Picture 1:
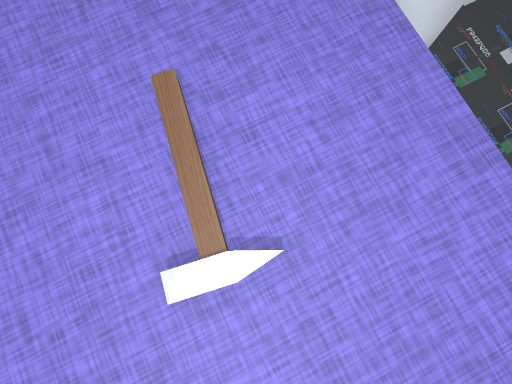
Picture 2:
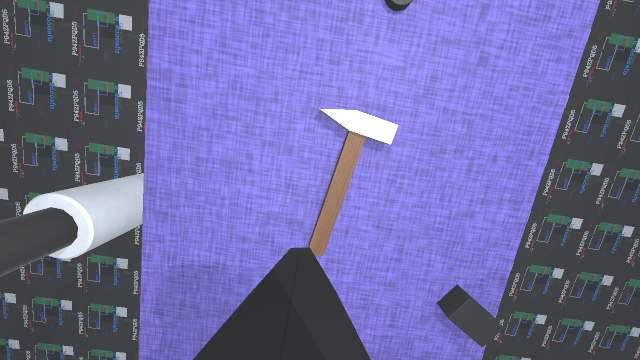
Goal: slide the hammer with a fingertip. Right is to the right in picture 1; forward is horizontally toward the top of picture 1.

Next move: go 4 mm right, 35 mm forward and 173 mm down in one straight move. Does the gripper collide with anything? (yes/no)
no
